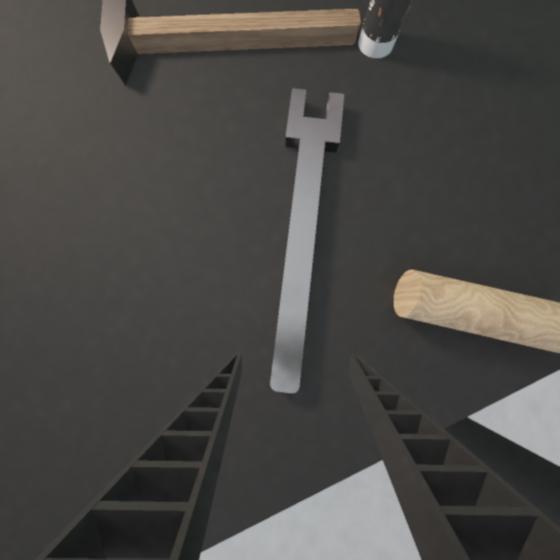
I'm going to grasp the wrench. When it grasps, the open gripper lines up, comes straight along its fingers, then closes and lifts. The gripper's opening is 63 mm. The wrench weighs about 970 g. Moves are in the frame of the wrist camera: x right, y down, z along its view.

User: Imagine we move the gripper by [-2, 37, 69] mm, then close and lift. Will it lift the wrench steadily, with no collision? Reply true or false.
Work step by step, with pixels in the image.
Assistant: Open fingertips: [252, 375] and [323, 376]
Their height above the table: 8 mm
Way in: clear.
The fingers overlap it by 10 mm from their tips.
Width at the pads: 25 mm
Once gripped, the pads press on it head-on.
Weight: about 970 g
Center of mass: [303, 215]
That's more twist than the pads can resist.
Answer: false
